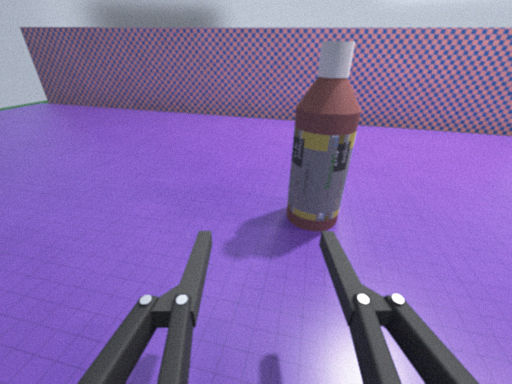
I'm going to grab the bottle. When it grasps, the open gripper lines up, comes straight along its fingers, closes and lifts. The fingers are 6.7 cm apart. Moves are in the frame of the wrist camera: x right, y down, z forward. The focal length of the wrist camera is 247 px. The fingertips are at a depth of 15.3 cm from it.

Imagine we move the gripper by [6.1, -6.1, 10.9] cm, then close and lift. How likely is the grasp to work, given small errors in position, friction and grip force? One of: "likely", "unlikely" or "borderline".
borderline
